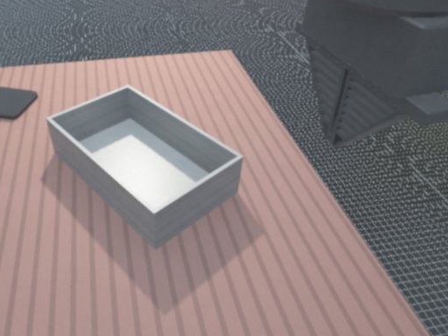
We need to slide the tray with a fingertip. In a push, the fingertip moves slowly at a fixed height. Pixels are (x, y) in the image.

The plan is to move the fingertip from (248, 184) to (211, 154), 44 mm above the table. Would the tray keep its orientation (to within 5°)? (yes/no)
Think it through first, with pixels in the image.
In the image, it goes mostly left.
The center of mass is at (140, 159). Projected to the push's height, it's at (138, 141).
The push's line passes above the center of mass.
Pushing left, above the center of mass, turns it counterclockwise.
Answer: no
